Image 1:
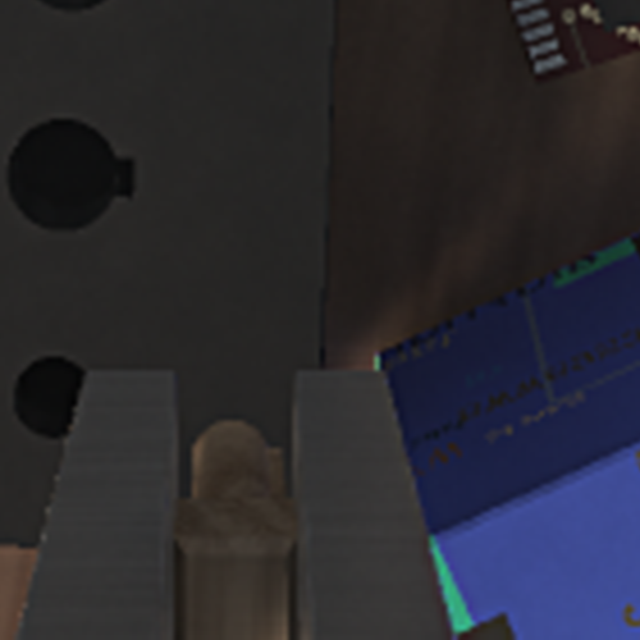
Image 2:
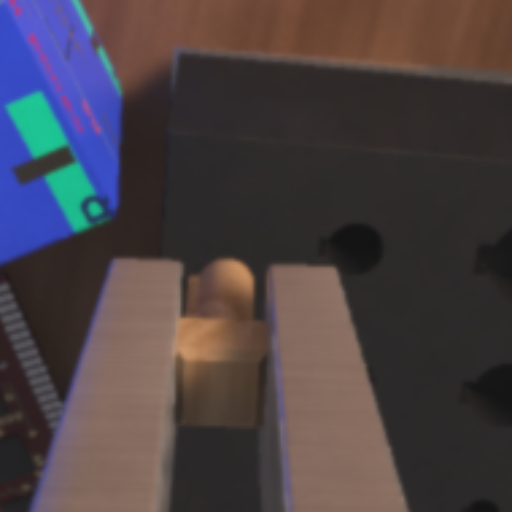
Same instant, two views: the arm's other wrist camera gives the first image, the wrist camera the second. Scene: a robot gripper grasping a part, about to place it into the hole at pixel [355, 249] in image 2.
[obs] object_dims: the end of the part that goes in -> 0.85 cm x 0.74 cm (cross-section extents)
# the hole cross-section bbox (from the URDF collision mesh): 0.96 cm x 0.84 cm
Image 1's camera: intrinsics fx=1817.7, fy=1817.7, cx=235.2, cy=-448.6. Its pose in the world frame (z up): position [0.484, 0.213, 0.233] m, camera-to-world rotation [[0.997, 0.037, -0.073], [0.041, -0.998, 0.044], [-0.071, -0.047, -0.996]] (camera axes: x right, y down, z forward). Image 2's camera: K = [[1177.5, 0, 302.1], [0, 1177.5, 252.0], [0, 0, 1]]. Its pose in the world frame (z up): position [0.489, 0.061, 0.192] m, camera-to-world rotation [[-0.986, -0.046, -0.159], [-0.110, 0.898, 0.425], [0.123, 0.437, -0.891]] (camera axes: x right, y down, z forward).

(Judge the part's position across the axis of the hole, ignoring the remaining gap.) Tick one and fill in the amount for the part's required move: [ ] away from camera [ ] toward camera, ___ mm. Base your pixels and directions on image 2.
Away from camera, 3.3 mm

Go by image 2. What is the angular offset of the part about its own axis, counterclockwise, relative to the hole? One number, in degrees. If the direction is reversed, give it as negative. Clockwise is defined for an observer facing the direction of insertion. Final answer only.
2
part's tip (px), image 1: [231, 458]
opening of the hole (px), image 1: [52, 397]
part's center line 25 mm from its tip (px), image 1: [236, 594]
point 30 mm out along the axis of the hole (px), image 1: [19, 540]
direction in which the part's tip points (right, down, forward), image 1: [-0.02, 0.04, 1.00]
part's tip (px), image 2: [225, 284]
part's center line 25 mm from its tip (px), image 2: [220, 384]
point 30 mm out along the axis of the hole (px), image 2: [377, 355]
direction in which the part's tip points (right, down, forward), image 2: [-0.03, -0.43, 0.90]
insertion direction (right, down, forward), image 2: [-0.05, -0.43, 0.90]
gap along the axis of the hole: 13.3 mm
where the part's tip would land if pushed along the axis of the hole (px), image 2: [226, 241]
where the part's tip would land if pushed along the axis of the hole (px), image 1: [231, 400]
